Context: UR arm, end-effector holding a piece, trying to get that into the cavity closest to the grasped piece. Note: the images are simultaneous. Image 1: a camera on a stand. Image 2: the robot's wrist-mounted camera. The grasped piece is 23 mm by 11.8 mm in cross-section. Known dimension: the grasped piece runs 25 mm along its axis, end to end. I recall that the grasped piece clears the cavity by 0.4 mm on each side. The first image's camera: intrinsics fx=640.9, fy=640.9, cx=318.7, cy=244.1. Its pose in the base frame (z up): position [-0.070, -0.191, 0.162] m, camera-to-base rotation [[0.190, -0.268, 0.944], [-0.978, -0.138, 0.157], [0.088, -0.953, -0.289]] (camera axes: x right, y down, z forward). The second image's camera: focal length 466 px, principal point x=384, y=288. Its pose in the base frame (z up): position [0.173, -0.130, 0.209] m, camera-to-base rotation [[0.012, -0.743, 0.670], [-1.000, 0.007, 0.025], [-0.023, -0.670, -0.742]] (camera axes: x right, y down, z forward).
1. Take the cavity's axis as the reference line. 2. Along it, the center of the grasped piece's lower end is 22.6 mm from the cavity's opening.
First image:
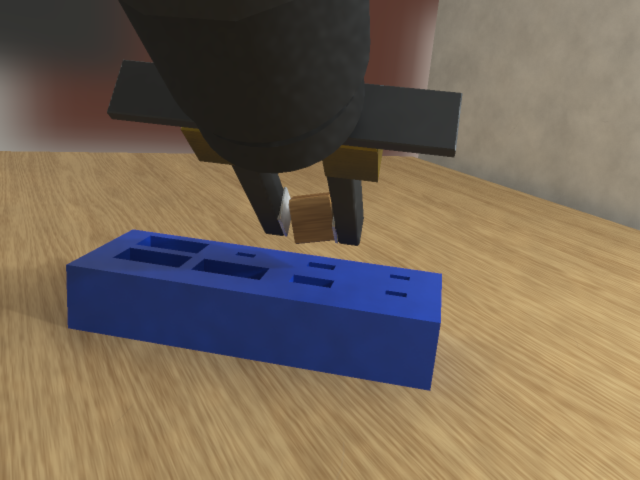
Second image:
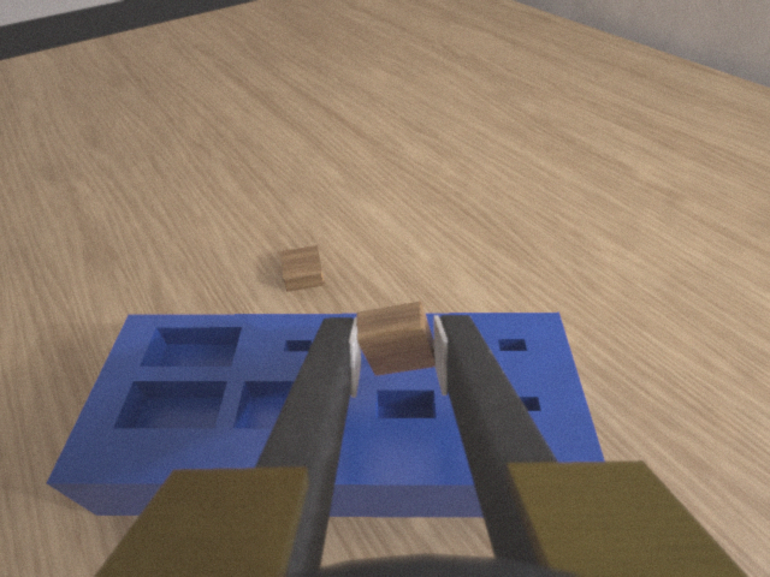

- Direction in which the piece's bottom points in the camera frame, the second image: [0.26, 0.64, 0.72]
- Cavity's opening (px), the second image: x=405, y=403

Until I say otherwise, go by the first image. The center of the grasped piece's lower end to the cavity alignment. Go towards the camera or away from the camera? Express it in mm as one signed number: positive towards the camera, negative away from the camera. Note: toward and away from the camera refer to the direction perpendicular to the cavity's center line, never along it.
6

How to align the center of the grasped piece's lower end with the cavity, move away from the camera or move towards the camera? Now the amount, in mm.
6 mm towards
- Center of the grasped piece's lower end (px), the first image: x=317, y=239
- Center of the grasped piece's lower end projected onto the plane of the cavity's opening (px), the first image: x=313, y=277

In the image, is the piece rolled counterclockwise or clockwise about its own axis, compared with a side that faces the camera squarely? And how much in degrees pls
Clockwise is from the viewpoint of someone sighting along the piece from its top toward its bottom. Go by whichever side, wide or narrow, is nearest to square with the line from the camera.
12° clockwise

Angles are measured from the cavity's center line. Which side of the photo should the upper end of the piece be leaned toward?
The right.

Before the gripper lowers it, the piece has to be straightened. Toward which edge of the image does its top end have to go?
Right
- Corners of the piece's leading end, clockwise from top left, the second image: x=377, y=351, x=432, y=342, x=434, y=366, x=377, y=375

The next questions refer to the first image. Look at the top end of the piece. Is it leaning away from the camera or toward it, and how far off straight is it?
Away from the camera, 2 degrees

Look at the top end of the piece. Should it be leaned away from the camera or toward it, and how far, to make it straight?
Toward the camera, 2 degrees
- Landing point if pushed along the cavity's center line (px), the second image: x=404, y=389
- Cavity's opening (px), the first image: x=311, y=281
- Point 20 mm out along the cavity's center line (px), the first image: x=314, y=247
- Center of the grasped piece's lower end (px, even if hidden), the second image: x=405, y=358
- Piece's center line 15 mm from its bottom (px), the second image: x=395, y=336
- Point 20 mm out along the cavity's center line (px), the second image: x=406, y=377

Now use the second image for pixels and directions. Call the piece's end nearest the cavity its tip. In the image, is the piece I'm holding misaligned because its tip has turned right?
Yes

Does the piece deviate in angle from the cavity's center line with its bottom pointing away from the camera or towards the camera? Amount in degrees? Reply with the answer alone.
1° away

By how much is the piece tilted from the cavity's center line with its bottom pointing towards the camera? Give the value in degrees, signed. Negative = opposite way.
-1
